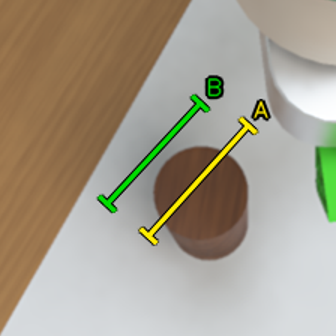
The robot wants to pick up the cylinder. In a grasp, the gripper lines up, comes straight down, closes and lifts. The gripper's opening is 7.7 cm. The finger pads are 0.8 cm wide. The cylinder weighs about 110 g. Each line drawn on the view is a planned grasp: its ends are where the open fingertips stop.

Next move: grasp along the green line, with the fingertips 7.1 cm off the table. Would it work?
No.
